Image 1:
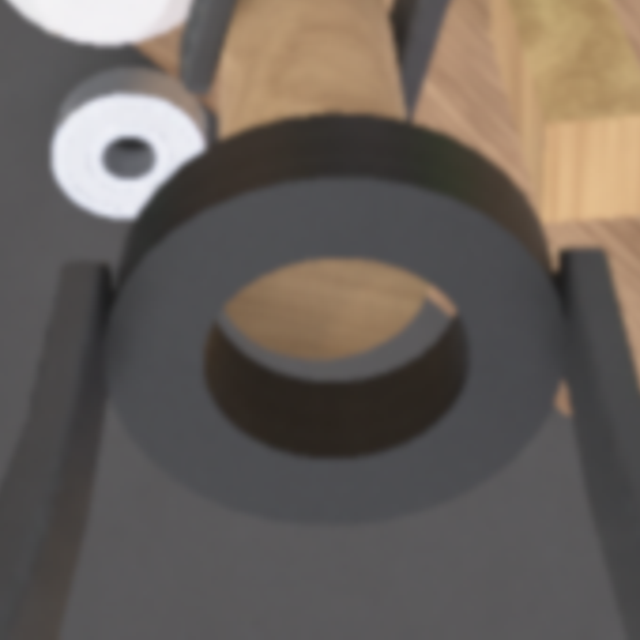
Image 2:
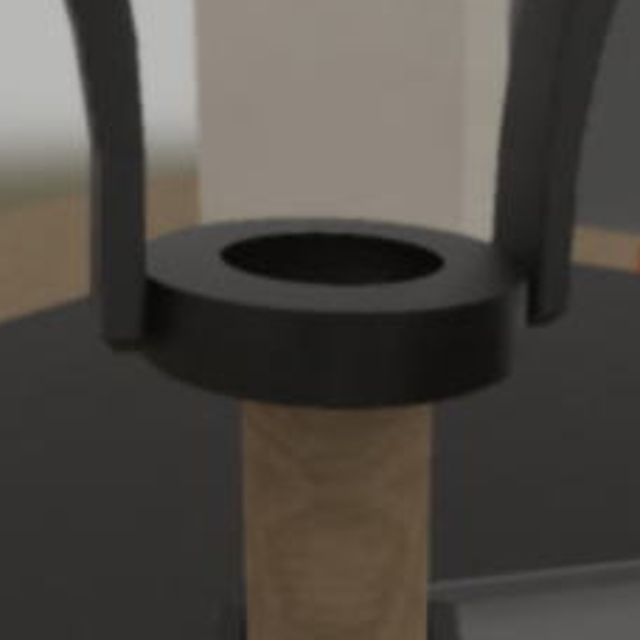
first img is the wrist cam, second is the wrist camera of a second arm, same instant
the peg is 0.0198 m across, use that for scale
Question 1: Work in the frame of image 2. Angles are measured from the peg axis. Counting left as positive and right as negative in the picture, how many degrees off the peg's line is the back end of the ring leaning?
-2.2°
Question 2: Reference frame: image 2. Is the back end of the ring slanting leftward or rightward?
It slants rightward.
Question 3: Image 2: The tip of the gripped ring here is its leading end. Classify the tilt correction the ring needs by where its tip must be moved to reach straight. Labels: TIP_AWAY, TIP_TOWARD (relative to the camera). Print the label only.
TIP_AWAY
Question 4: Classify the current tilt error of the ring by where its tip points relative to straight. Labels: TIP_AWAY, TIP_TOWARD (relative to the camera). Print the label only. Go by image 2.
TIP_TOWARD
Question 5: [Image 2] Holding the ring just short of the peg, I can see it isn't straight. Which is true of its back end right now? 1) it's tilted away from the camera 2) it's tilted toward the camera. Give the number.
1
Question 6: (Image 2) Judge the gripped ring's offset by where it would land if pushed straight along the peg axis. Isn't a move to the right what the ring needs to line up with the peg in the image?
Yes
